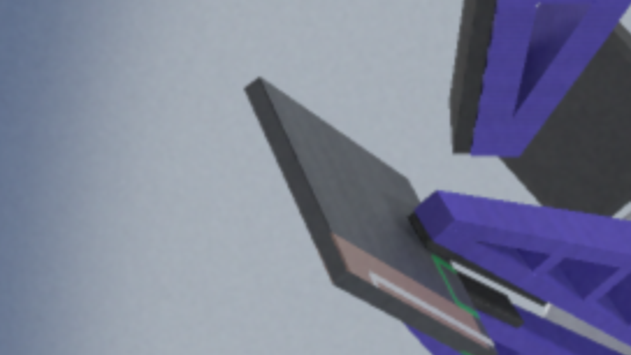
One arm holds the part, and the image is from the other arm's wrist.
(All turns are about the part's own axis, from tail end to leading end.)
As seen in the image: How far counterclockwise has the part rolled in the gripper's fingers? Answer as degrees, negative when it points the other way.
-5
